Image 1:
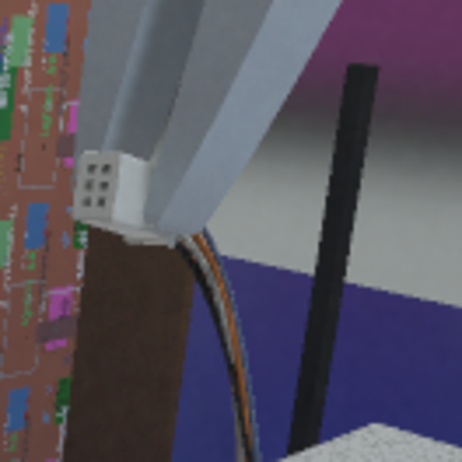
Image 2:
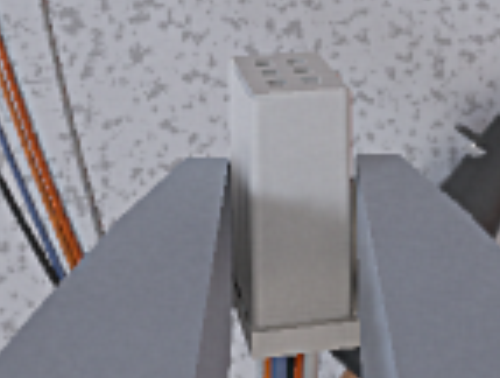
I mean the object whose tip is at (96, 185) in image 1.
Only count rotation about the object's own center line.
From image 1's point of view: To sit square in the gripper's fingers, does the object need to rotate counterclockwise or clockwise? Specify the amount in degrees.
12 degrees clockwise
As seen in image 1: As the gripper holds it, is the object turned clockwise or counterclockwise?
Counterclockwise
